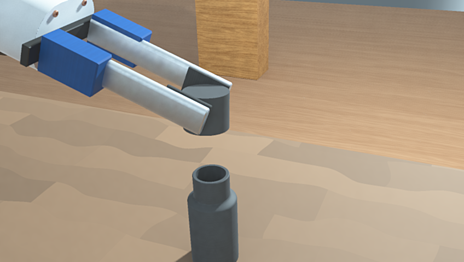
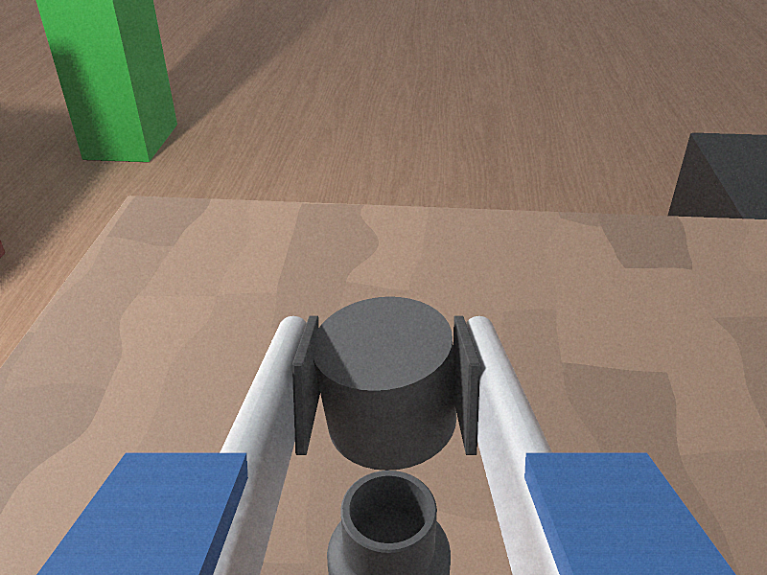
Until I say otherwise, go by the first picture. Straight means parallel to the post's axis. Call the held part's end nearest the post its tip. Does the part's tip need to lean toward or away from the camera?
It needs to lean away from the camera.

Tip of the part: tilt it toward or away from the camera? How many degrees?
Away, 4.7°

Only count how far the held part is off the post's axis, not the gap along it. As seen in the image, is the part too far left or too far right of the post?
Too far left

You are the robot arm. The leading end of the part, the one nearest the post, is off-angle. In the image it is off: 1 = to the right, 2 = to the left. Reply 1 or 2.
2
